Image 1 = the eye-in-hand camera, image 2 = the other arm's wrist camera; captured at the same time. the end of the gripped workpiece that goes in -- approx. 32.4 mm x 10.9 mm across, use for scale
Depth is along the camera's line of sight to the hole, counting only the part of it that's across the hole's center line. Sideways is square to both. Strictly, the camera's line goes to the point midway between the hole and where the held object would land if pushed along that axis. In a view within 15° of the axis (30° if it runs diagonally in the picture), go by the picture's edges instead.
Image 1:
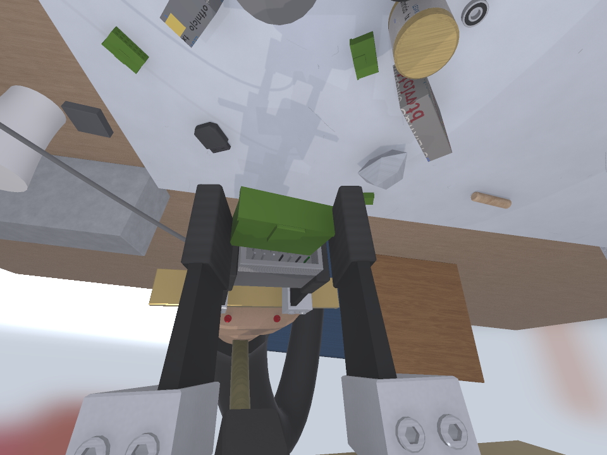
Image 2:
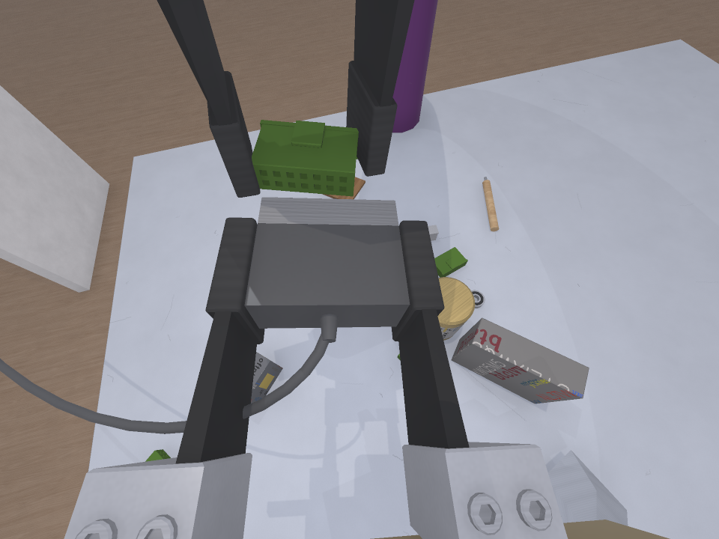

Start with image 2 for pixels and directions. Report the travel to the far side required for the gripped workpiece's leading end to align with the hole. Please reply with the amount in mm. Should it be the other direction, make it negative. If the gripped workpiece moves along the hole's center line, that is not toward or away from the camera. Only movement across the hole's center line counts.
0.9

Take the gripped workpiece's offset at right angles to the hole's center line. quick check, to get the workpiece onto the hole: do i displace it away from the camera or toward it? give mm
away from the camera, 0.9 mm

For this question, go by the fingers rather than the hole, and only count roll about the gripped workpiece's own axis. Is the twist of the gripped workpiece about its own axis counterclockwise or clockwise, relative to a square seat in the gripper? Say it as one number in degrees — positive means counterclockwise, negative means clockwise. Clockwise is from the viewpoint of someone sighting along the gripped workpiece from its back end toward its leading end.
0

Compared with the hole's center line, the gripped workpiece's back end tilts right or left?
right

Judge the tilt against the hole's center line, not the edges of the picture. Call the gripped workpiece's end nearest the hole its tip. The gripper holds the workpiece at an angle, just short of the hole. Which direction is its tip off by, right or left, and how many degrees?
Left, 5 degrees

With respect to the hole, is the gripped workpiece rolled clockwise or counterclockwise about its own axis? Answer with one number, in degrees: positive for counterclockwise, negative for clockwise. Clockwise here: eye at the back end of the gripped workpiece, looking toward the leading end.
-1

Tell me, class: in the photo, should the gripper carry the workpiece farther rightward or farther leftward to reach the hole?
It should carry it farther rightward.
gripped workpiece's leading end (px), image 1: [272, 238]
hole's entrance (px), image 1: [283, 249]
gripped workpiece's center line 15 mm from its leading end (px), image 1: [285, 220]
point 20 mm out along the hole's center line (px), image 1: [297, 229]
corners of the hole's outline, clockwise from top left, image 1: [247, 234], [316, 241], [318, 264], [245, 259]
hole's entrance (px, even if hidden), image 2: [329, 216]
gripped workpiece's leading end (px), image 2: [304, 181]
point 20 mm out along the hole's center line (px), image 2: [330, 170]
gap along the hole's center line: 13.0 mm
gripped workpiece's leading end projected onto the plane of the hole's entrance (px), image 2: [302, 212]
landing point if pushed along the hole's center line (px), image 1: [265, 250]
